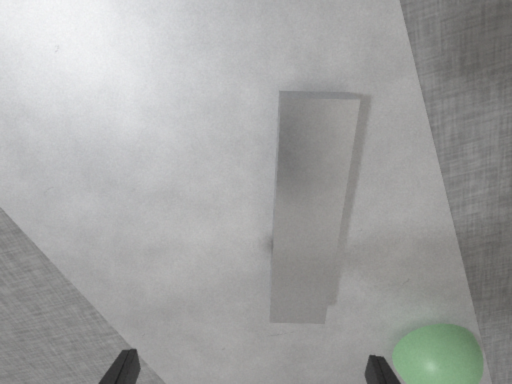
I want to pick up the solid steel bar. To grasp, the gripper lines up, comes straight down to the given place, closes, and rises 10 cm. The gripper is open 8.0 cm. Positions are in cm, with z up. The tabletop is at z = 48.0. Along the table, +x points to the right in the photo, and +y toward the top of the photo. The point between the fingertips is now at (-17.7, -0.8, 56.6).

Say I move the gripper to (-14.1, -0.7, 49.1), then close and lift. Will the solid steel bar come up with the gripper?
Yes.

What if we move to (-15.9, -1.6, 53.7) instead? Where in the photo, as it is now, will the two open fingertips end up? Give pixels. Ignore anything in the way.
(203, 312) and (385, 316)

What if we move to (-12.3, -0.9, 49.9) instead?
(281, 246) and (432, 250)
